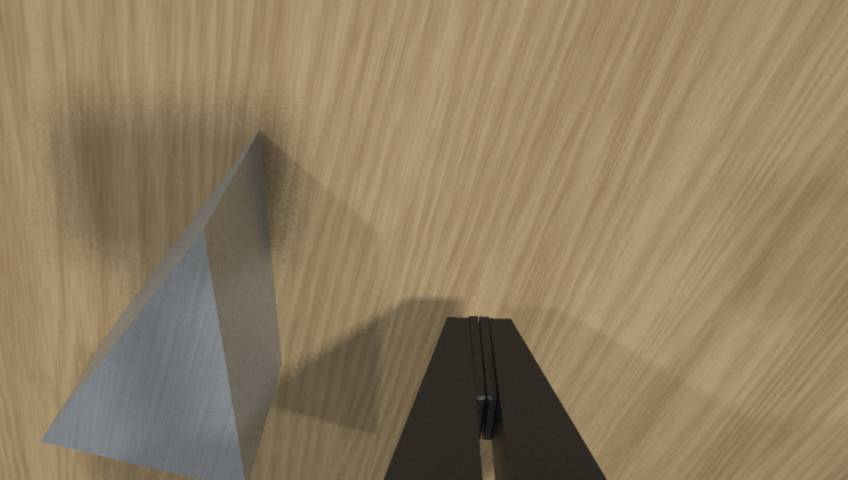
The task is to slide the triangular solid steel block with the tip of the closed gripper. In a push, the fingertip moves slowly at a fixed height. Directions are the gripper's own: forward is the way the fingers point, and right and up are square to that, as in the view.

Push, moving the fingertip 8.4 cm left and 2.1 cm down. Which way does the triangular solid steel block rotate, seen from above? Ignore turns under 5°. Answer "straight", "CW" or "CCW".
CW

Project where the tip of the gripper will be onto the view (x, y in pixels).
(135, 388)

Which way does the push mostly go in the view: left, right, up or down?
left

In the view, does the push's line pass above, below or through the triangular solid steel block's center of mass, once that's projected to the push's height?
Below it
